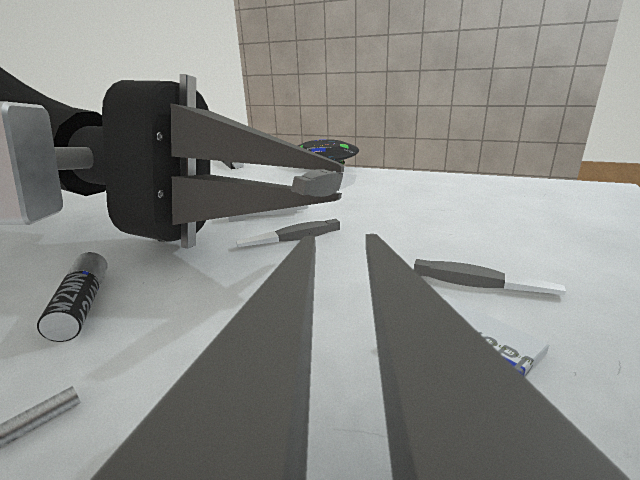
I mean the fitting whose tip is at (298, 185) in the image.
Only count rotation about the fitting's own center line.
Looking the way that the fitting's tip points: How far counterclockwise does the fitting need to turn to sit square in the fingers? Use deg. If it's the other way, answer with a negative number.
-10
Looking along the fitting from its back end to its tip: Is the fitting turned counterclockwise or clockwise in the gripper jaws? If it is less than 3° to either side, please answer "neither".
Counterclockwise
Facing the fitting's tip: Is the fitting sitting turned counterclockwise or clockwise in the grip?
Clockwise
